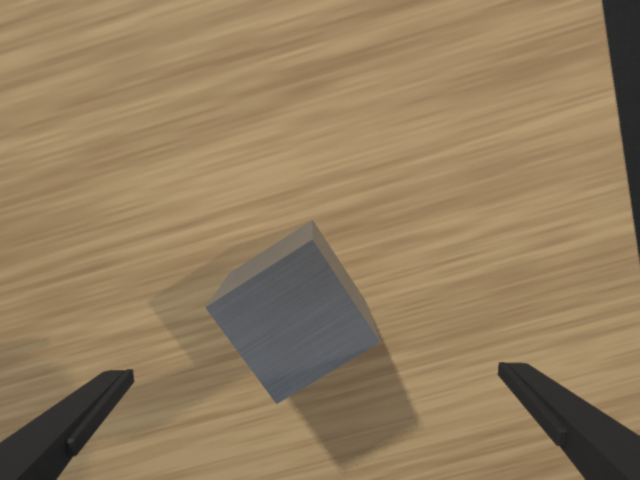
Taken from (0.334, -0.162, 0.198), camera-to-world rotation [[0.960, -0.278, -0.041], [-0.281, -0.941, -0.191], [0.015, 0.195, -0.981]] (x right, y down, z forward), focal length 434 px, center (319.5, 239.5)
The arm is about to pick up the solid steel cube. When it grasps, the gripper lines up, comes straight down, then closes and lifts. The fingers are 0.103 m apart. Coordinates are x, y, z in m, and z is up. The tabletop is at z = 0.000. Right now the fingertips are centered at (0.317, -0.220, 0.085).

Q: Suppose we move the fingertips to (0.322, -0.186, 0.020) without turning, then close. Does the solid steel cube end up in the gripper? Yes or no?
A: No
